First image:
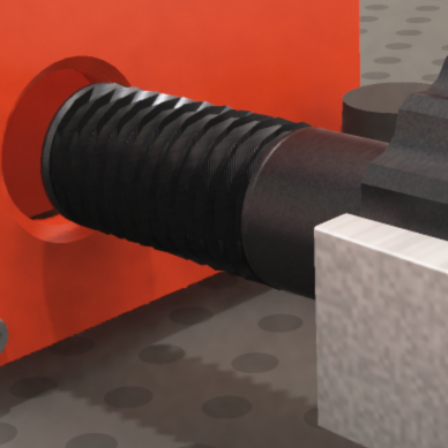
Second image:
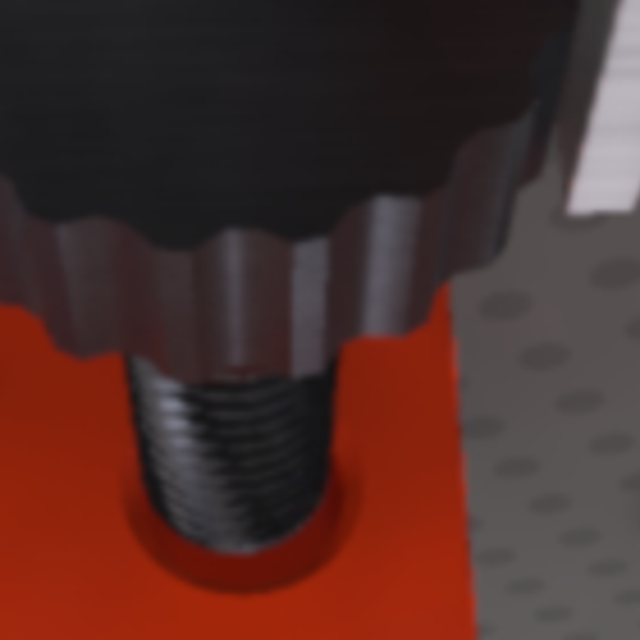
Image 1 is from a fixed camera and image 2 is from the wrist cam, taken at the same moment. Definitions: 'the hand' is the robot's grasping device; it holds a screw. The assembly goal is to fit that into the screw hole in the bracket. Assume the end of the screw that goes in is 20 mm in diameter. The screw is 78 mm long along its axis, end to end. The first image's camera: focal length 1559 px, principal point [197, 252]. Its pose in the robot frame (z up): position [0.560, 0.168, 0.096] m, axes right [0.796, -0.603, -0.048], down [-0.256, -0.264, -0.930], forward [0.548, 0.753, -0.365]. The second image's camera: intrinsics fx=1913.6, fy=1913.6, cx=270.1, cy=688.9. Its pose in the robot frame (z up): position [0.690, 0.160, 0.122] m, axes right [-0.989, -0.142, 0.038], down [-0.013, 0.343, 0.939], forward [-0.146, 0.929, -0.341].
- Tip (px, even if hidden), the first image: [93, 153]
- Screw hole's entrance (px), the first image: [74, 150]
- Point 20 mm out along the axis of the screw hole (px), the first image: [179, 179]
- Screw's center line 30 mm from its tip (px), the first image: [260, 198]
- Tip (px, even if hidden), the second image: [236, 470]
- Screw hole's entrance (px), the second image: [242, 483]
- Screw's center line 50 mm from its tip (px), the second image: [224, 184]
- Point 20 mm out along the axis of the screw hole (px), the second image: [239, 389]
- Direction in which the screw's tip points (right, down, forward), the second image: [0.00, 0.34, 0.94]
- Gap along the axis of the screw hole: 3.2 mm
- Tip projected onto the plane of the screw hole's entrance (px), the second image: [236, 483]
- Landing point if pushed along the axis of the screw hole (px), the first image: [77, 148]
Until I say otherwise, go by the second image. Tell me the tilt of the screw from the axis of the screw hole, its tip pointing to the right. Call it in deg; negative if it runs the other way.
0.2
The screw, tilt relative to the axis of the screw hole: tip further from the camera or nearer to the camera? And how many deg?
Further, 0.2°
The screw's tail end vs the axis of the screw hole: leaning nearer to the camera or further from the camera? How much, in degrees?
Nearer, 0.2°
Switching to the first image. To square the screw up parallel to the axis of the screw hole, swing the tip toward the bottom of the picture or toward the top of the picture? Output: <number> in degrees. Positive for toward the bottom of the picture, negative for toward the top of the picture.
-0.2
